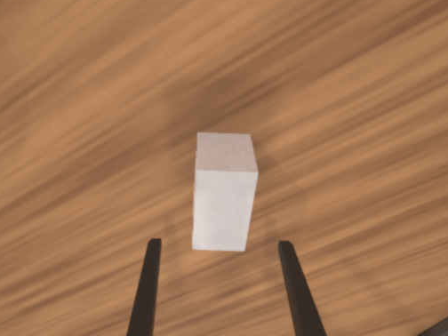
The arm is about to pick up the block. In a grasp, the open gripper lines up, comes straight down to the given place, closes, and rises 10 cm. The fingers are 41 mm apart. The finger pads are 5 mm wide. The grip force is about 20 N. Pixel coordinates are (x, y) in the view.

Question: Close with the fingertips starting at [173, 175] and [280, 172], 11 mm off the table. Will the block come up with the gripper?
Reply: Yes.
